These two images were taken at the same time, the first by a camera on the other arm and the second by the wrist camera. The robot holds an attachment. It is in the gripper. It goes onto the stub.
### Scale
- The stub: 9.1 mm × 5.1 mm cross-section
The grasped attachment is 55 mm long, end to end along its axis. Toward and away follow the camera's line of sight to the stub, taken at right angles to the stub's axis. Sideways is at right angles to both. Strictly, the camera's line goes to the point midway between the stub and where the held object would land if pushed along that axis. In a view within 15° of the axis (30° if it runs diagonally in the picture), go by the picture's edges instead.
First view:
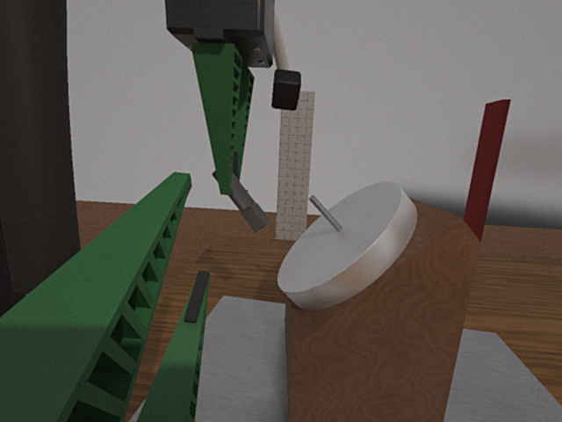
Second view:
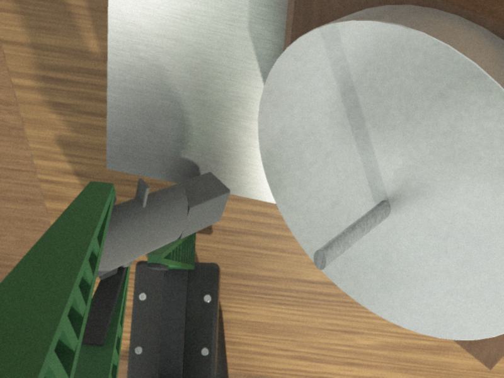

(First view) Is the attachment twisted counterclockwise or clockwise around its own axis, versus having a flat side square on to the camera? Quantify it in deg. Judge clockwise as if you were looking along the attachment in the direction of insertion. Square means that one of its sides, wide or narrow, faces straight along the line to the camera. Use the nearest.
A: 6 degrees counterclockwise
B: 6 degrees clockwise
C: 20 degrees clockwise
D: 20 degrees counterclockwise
C
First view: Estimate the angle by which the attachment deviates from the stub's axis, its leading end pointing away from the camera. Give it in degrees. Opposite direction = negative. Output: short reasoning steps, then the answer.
If it were straight, the attachment would be seen about 80° from end-on
It's seen about 93° from end-on
Its tail end leans 93 - 80 = 13° away from the camera, so its leading end points towards the camera
Answer: -13
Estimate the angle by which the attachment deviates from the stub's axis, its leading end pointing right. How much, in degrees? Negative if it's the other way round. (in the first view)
-5
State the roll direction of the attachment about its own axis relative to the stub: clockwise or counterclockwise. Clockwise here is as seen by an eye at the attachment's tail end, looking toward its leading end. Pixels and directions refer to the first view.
clockwise
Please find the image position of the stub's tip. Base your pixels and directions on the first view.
(311, 197)
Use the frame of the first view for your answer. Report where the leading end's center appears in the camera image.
(263, 226)
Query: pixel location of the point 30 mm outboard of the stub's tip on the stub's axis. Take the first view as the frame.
(285, 168)
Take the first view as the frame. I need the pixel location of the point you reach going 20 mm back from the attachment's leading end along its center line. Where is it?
(248, 206)
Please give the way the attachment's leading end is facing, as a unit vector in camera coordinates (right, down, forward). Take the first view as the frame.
[0.61, 0.79, -0.06]
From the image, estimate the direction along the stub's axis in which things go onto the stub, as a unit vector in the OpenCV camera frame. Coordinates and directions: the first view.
[0.67, 0.72, 0.17]
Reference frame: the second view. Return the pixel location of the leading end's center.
(215, 196)
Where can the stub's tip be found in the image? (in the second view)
(319, 260)
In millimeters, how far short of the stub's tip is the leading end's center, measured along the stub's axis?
7.7 mm
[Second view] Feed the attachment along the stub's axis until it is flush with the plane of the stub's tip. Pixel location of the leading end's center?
(231, 187)
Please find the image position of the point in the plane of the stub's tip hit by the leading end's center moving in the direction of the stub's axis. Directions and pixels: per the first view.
(270, 233)
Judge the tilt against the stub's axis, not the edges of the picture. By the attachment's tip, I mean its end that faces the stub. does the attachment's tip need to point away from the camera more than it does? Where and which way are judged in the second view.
no
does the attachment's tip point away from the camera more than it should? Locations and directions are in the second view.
yes
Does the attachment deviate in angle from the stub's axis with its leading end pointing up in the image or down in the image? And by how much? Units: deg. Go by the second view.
4 degrees down
